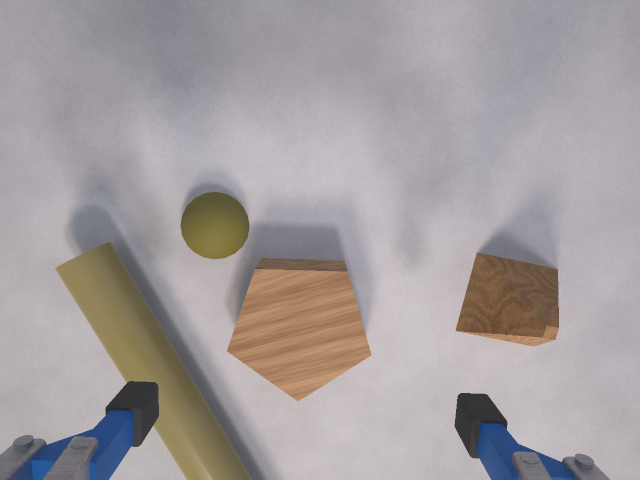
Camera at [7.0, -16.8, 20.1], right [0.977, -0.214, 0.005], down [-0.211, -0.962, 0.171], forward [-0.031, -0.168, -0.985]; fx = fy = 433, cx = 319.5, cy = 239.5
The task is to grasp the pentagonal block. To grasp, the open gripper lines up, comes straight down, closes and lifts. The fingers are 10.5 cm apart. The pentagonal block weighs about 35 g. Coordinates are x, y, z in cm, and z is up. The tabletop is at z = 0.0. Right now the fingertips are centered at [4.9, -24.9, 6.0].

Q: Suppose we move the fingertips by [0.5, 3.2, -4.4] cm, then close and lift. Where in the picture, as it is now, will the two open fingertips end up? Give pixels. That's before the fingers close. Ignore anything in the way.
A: [186, 278] and [423, 287]

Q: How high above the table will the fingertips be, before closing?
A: 1.6 cm

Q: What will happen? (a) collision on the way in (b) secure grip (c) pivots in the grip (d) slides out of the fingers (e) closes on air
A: b

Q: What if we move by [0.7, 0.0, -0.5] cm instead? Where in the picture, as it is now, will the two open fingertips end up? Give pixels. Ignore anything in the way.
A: [182, 388] and [469, 399]

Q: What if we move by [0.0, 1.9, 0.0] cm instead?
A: [144, 351] and [446, 362]

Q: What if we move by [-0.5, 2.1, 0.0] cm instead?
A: [127, 348] and [430, 359]

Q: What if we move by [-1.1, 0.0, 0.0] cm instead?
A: [129, 406] and [426, 416]

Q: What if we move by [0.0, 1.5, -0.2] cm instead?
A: [149, 359] and [447, 370]

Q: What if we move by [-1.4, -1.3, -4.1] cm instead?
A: [170, 382] and [401, 390]

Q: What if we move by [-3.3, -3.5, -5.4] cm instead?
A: [152, 418] and [365, 425]
